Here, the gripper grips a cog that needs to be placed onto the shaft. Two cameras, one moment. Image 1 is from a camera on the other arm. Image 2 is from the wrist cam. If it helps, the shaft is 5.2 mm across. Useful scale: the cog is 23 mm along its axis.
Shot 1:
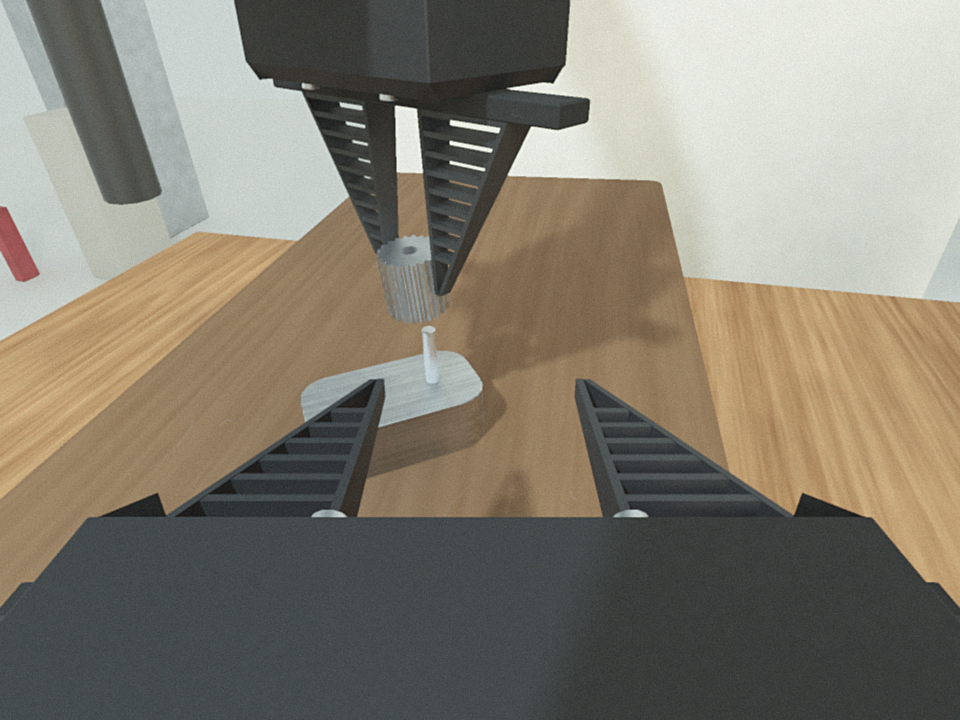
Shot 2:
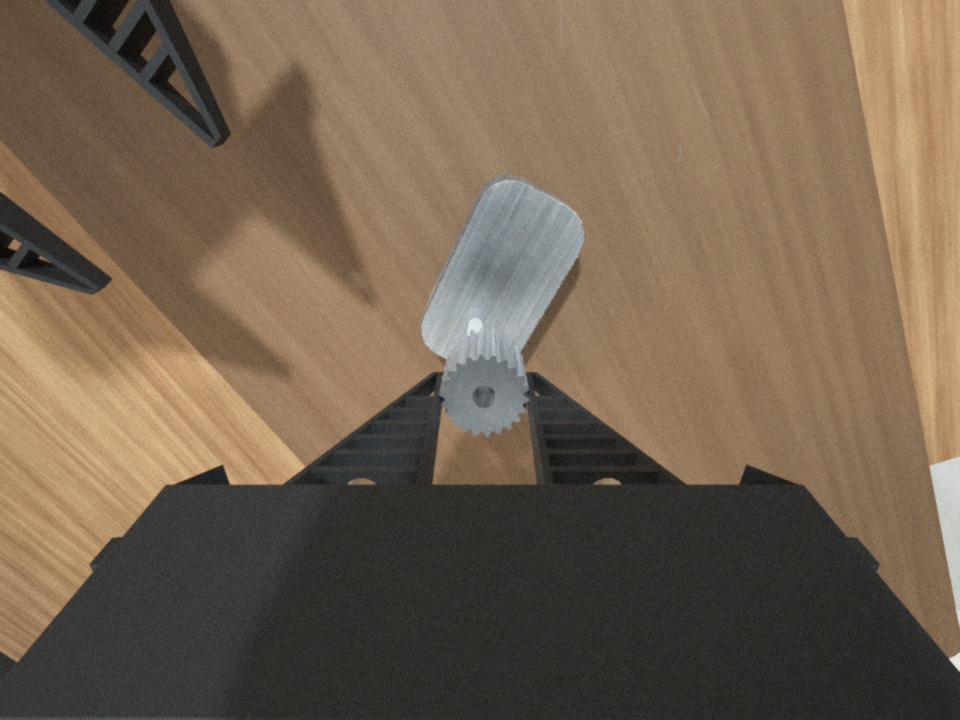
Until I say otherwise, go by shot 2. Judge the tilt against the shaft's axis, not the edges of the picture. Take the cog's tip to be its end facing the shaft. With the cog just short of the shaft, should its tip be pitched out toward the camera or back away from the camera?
Out toward the camera
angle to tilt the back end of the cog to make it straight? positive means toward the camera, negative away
-6°
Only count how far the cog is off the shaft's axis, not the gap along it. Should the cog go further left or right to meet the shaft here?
left
